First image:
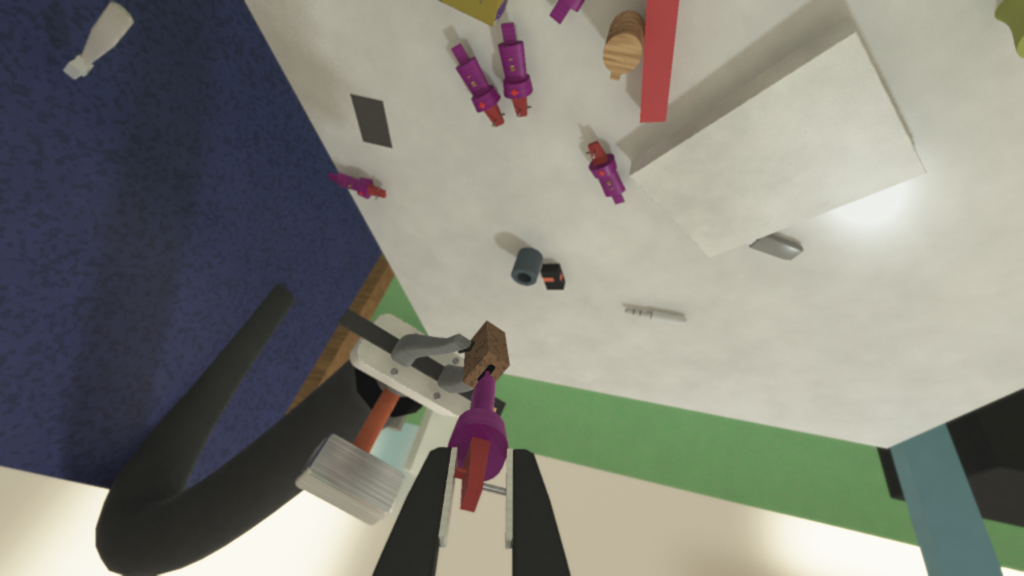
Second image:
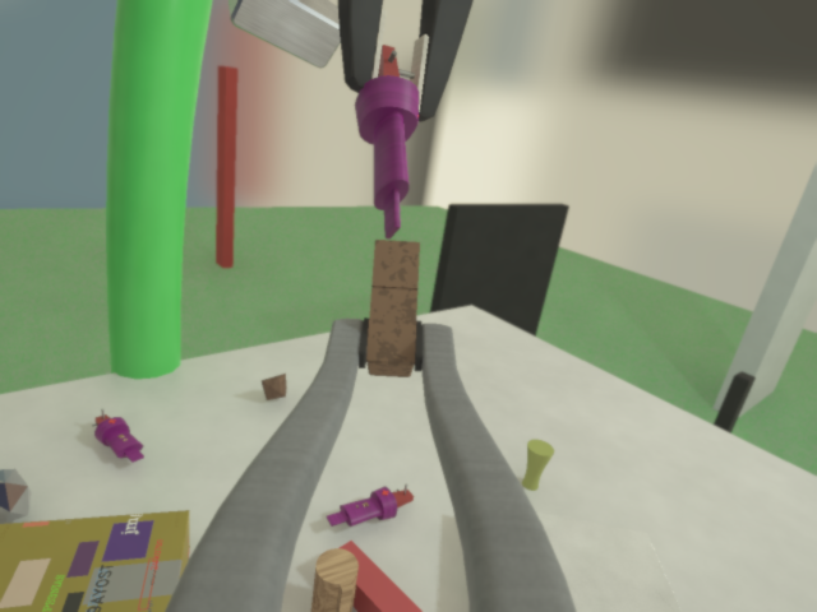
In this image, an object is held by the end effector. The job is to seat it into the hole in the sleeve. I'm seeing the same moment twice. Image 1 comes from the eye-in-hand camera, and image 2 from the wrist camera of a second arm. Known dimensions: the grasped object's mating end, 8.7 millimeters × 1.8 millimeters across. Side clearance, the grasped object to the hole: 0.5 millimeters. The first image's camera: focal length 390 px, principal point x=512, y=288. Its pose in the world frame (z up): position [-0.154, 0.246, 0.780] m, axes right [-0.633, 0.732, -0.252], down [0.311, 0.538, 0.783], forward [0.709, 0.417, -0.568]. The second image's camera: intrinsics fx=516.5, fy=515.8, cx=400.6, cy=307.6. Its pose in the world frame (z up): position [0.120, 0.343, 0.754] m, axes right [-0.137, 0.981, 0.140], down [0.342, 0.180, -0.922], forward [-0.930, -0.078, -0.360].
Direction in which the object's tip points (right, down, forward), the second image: [0.05, 0.95, -0.29]
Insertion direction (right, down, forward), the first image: [-0.08, -0.34, 0.94]
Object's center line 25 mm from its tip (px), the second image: x=389, y=155

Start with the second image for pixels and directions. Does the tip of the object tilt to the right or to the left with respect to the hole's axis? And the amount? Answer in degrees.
5.6° right

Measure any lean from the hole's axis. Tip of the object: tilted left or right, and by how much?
Right by 5.6°
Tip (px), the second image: x=392, y=232
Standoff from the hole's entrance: 6.9 mm
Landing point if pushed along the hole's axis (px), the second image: x=391, y=255
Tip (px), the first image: x=485, y=379
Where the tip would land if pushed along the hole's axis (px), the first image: x=484, y=370

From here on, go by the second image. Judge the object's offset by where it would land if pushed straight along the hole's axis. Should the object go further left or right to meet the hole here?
right

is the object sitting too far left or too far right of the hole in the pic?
too far left

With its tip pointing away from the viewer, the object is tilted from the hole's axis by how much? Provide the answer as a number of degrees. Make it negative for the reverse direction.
0.0

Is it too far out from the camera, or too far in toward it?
Too far out from the camera, 0.9 mm.
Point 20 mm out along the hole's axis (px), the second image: x=400, y=190
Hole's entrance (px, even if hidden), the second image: x=396, y=254
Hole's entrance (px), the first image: x=486, y=373
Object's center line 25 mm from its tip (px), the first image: x=480, y=416

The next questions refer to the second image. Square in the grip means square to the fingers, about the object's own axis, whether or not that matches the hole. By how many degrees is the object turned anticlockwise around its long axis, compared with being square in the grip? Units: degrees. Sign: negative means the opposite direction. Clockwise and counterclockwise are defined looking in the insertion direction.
-15.4

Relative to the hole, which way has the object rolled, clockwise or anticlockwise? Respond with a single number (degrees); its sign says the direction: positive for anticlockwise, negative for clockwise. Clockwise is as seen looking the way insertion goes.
+20.5
